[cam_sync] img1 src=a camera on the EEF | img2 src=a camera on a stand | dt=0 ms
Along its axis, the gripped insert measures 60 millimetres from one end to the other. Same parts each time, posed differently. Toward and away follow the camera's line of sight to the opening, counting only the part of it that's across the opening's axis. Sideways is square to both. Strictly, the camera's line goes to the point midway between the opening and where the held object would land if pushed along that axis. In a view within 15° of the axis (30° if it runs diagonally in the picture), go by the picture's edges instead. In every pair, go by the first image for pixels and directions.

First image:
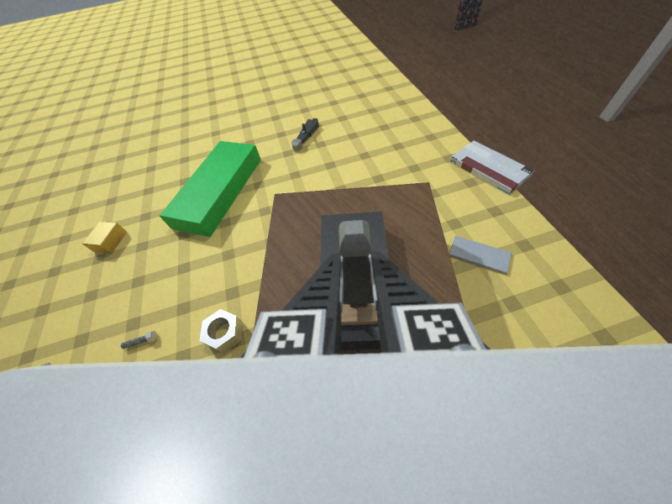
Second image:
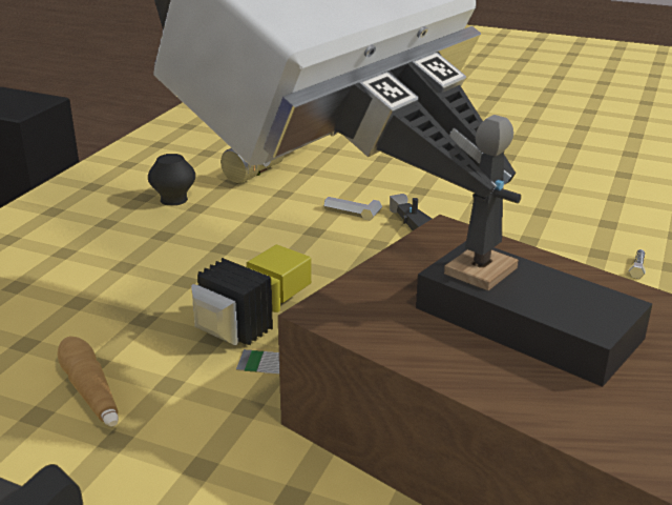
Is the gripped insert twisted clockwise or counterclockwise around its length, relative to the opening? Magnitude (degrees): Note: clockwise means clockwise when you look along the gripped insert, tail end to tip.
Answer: 0°

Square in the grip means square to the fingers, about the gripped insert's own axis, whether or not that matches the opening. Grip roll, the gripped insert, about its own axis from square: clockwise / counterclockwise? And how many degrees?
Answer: 0°

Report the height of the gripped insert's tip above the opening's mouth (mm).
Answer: 0 mm

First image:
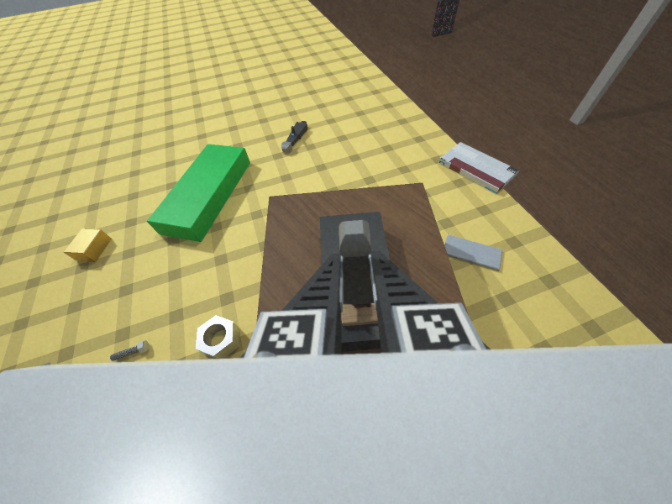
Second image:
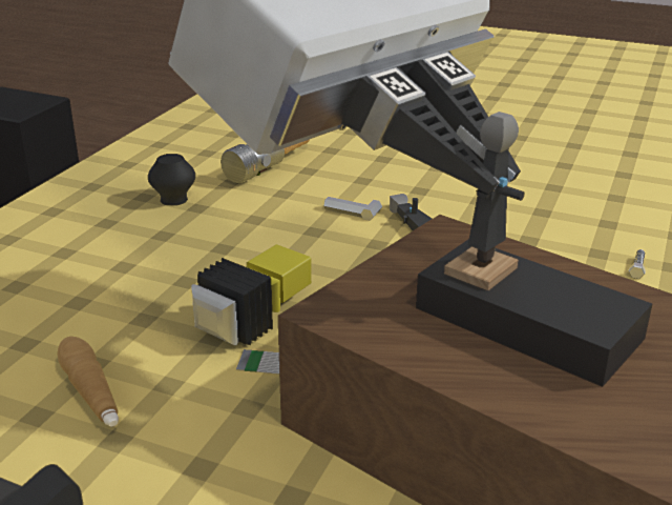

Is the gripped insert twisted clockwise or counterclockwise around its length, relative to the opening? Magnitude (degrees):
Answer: clockwise, 3°

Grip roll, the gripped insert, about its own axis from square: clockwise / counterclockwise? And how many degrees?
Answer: 0°

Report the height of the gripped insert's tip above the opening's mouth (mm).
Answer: 0 mm

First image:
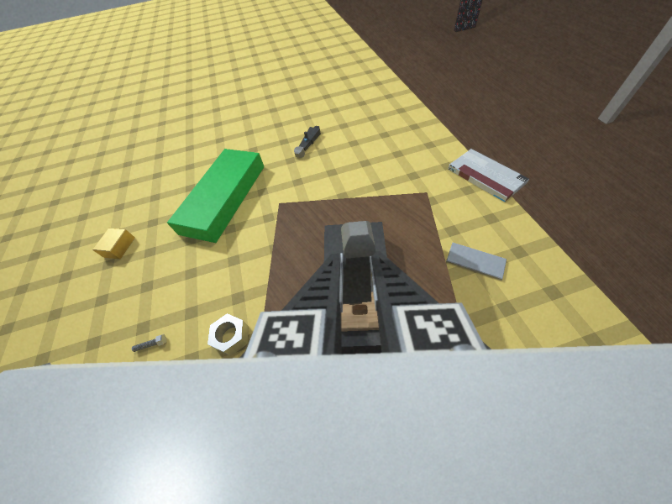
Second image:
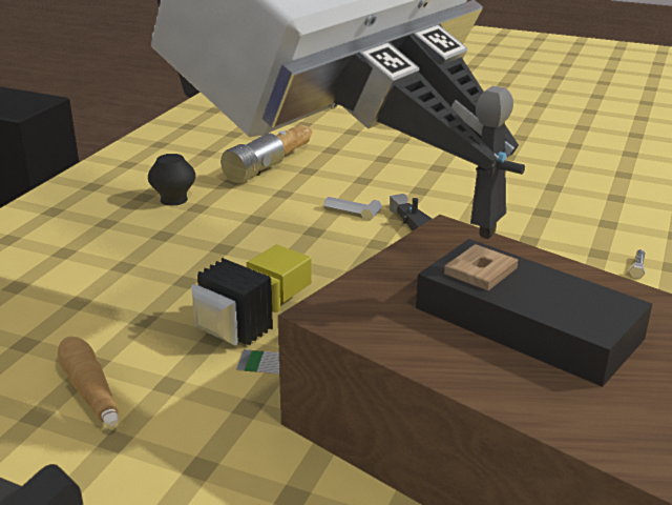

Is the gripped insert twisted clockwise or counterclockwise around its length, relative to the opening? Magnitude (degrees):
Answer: counterclockwise, 4°

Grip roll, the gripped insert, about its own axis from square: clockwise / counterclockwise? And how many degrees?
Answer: counterclockwise, 4°

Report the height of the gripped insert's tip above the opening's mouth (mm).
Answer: 11 mm

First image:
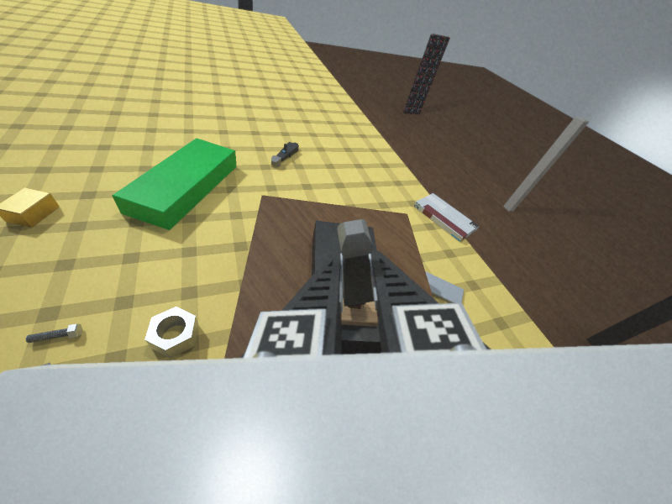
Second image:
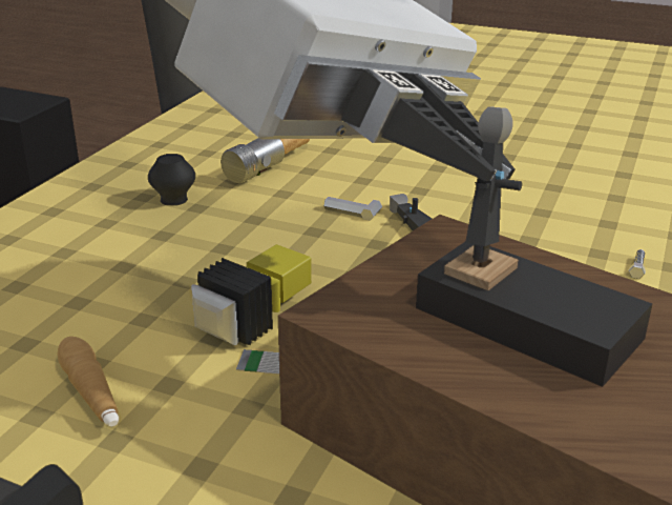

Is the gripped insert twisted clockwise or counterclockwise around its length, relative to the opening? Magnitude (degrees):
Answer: counterclockwise, 6°

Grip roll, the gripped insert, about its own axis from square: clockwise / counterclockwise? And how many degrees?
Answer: counterclockwise, 7°

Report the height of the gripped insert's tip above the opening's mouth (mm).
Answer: 1 mm

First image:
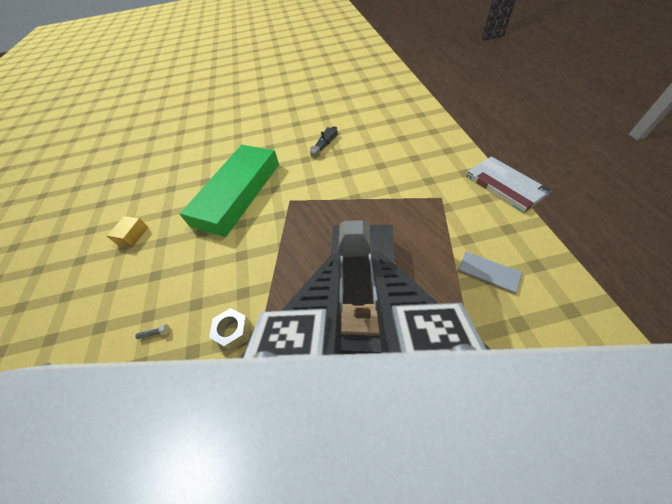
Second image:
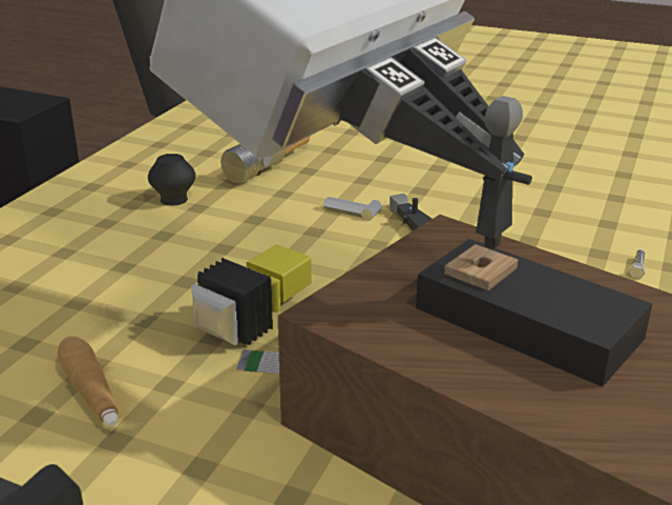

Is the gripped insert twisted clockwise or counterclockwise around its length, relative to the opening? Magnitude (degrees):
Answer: counterclockwise, 2°

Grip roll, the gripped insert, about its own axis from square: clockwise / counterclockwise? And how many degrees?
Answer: clockwise, 3°

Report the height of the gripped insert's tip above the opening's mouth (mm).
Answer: 7 mm

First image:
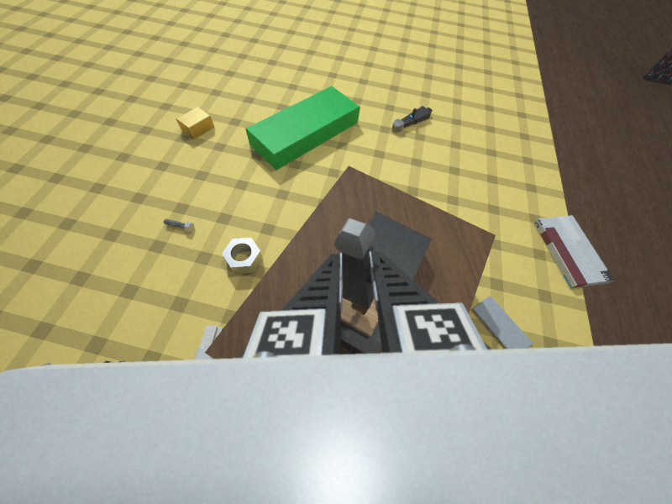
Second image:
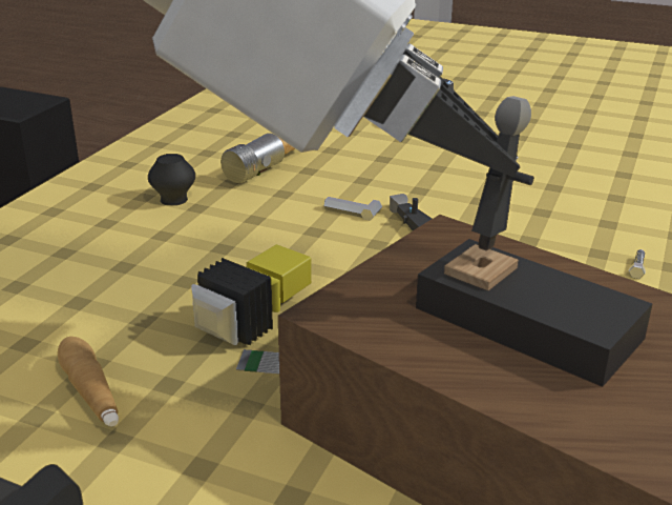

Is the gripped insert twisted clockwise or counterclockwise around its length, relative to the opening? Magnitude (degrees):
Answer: counterclockwise, 3°

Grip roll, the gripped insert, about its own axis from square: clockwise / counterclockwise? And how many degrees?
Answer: clockwise, 28°

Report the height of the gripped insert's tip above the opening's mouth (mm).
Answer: 6 mm
